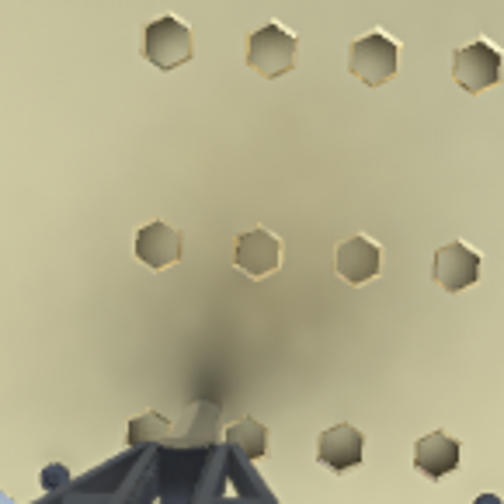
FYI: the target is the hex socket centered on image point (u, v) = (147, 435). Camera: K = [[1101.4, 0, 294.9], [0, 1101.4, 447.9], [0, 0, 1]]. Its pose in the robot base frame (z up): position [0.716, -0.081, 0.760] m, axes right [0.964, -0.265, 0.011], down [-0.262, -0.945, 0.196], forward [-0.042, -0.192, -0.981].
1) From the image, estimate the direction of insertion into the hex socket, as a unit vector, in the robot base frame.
[0.00, 0.00, -1.00]

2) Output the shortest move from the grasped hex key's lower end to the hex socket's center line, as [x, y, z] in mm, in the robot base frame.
[-9.7, -0.6, 0.0]

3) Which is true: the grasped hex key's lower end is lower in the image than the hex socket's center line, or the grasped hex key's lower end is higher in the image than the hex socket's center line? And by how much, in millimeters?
Higher, 3.1 mm

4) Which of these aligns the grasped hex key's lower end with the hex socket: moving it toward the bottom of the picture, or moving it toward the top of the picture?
Down

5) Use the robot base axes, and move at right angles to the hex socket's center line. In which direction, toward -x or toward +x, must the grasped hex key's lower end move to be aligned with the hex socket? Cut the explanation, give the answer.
-x

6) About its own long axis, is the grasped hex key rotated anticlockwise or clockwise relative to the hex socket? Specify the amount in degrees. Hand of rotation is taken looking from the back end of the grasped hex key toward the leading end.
Anticlockwise, 2°

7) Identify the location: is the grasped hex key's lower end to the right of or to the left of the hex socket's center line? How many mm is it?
Right, 9.2 mm

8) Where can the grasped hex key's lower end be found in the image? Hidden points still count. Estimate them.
[203, 418]

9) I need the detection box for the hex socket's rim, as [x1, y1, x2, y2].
[126, 413, 168, 457]

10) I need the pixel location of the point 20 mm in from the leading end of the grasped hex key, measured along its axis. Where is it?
[190, 447]

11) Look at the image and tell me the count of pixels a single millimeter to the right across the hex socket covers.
6.3

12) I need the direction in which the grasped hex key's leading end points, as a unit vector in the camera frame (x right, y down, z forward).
[0.01, -0.23, 0.97]

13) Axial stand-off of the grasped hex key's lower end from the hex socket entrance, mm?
Hard to tell from nearly end-on: probably 0 to 7 mm. A look from the side would settle it.

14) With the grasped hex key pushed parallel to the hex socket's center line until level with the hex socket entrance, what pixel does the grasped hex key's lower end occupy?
[204, 416]

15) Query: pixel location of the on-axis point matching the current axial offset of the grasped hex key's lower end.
[145, 438]
